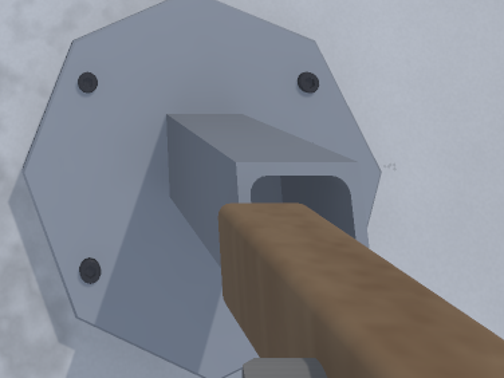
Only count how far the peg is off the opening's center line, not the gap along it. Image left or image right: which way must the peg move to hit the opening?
Image right

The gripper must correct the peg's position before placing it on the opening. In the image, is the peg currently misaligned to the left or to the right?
To the left

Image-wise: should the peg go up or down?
Up
